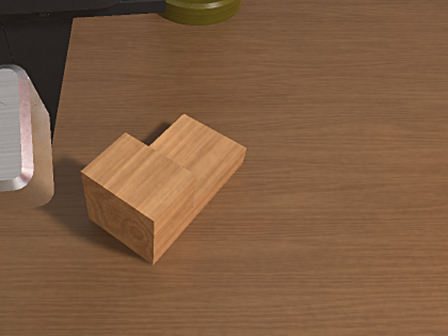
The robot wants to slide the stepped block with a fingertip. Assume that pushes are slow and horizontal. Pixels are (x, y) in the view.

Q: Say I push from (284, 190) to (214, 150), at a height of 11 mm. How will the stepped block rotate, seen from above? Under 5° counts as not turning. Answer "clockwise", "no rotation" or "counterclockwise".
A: counterclockwise
